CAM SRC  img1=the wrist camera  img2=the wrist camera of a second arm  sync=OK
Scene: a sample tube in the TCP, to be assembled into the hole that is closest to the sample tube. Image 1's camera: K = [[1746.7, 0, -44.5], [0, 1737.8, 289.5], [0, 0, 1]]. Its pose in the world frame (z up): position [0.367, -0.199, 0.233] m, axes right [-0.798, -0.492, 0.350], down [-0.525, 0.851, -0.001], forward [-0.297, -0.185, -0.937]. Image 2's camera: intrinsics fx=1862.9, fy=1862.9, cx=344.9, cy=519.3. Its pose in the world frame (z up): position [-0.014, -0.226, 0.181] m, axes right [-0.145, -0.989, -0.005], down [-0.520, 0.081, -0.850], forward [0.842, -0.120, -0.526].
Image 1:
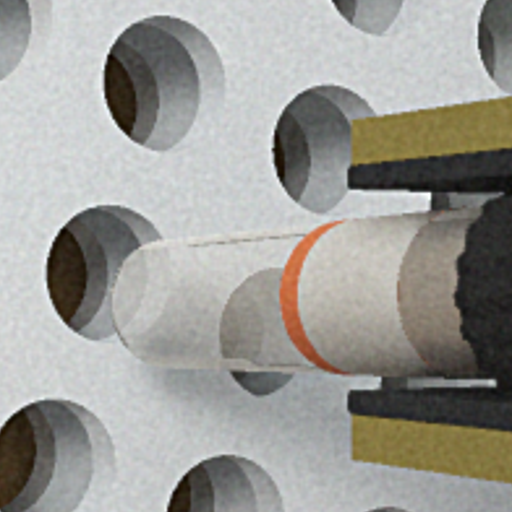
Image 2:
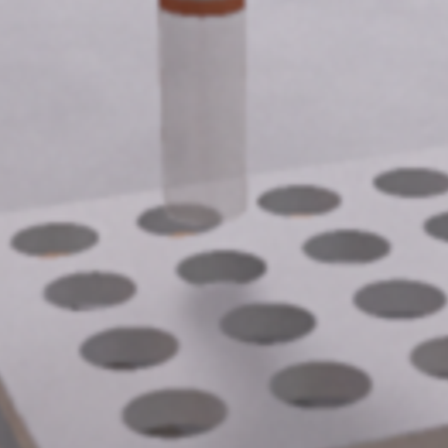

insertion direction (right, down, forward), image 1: [-0.35, 0.00, 0.94]
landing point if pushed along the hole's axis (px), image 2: [208, 275]
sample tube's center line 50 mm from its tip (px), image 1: [441, 294]
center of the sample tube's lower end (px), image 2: [205, 211]
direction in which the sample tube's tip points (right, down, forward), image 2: [-0.02, 0.85, 0.52]
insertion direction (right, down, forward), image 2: [0.01, 0.85, 0.53]
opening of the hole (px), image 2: [221, 268]
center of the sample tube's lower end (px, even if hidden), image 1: [163, 304]

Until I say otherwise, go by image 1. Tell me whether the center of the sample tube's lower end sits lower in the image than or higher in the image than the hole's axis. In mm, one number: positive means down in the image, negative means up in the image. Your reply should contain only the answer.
+3.5

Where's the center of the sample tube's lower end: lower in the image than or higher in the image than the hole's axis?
lower

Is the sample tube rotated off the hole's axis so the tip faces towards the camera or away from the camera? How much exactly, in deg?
towards, 1.0°

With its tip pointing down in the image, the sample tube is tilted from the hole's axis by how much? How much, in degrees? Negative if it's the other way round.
+1.3

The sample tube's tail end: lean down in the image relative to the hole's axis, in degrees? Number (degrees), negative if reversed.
-1.3
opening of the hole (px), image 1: [109, 273]
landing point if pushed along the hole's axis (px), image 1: [116, 303]

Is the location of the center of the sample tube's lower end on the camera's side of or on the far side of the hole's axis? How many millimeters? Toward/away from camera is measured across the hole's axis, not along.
far side, 0.9 mm

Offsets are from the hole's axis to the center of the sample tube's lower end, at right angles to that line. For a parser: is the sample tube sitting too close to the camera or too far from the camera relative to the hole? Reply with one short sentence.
It is too far from the camera.
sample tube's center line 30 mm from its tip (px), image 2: [202, 40]
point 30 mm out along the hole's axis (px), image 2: [214, 105]
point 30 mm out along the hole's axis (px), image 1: [235, 270]

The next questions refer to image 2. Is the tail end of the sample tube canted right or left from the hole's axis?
right
